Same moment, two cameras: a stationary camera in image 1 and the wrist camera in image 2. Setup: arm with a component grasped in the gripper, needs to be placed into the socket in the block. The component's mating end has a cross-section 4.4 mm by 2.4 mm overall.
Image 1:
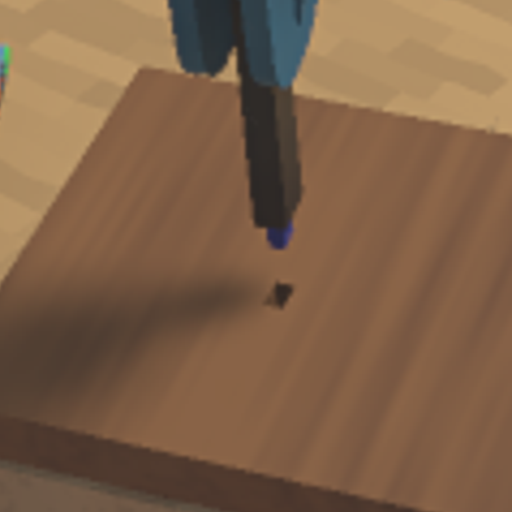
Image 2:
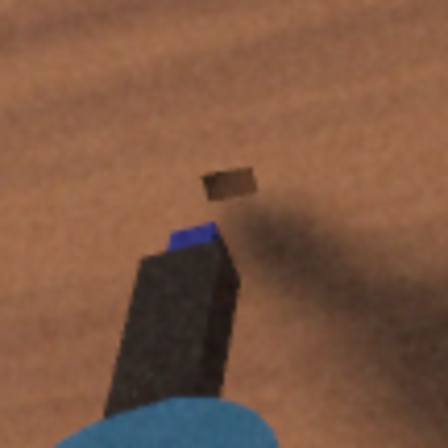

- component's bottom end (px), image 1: (281, 239)
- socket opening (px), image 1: (279, 295)
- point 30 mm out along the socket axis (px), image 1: (268, 125)
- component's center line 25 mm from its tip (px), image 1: (266, 94)
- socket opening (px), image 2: (229, 184)
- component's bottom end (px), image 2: (197, 236)
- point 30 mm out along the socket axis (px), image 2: (192, 372)
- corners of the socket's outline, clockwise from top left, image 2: (200, 175), (251, 165), (259, 192), (209, 202)
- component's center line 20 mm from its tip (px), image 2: (169, 372)
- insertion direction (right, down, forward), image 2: [0.17, -0.67, 0.72]
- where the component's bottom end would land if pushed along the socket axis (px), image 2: (207, 189)
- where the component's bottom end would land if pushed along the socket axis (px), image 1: (284, 284)

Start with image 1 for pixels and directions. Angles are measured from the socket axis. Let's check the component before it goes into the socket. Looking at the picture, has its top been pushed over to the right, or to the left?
Left

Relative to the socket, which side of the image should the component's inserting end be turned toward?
Left

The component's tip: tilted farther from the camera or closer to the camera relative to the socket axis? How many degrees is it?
closer, 1.3°

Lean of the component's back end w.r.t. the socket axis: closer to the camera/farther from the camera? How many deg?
farther, 1.3°

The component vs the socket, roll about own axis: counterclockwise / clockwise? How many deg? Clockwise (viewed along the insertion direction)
counterclockwise, 4.2°

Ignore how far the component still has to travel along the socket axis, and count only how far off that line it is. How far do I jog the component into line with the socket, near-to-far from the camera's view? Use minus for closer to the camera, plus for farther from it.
-2.1 mm
